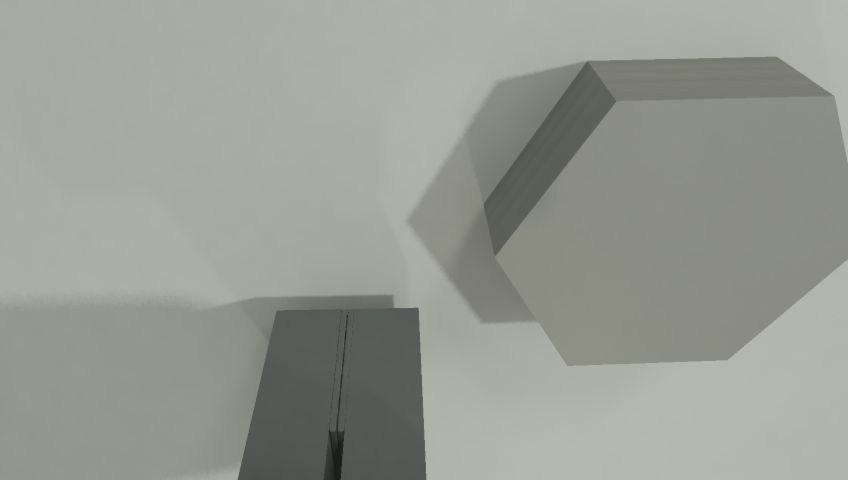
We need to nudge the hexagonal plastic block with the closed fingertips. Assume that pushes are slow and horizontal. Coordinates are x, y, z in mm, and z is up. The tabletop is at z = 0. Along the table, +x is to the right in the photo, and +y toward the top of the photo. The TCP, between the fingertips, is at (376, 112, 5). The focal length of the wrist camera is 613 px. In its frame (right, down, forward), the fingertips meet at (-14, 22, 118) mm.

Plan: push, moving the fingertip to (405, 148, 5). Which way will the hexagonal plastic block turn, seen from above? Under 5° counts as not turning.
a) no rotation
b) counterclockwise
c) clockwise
c
